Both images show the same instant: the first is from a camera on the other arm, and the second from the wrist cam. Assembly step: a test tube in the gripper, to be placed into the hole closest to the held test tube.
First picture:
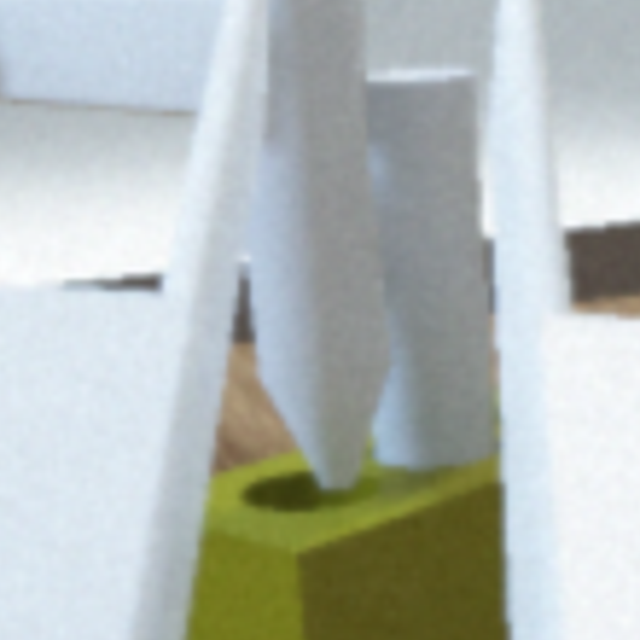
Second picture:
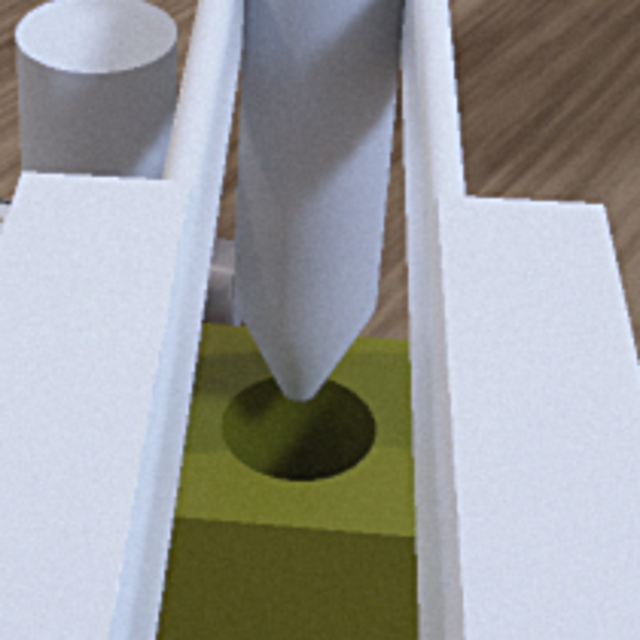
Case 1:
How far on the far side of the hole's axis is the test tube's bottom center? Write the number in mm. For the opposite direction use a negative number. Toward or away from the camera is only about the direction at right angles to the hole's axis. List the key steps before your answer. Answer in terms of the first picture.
The first picture: bottom at (339, 485), hole at (310, 490)
The second picture: bottom at (298, 388), hole at (299, 425)
Let g be the gap along the axis, d the offset away from the first picture's camera, and s the offset to the right in the first picture
s ≈ 4.1 mm
In the first picture it looks 0.5 mm out along the axis: 0.96 g + 0.28 d = 0.5
In the second picture it looks -0.3 mm across the axis (right is positive): -0.7 d - 0.71 s = -0.3
Solving: g = 1.6 mm, d = -3.7 mm
Answer: -3.7
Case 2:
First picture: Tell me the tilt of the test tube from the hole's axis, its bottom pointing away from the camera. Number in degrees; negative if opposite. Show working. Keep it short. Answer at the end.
If it were straight, the test tube would be seen about 74° from end-on
It's seen about 76° from end-on
Its back end leans 76 - 74 = 2° away from the camera, so its bottom points towards the camera
Answer: -2
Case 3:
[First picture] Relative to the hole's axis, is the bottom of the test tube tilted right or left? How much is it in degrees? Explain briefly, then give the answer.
Bottom at (339, 485)
50 mm back along its center line: (299, 133)
If it were straight, that would be at (314, 133)
The difference has a component of 15.3 px left
At about 7.28 px/mm, that's 15.3 / 7.28 = 2.1 mm
Its back end leans asin(2.1 / 50) = 2° that way, so its bottom points right
Answer: 2° right
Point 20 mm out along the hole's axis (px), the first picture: (300, 354)
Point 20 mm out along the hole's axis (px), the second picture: (306, 305)
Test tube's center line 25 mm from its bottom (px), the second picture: (308, 243)
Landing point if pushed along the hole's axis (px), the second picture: (298, 397)
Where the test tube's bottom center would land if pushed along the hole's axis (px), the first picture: (340, 495)
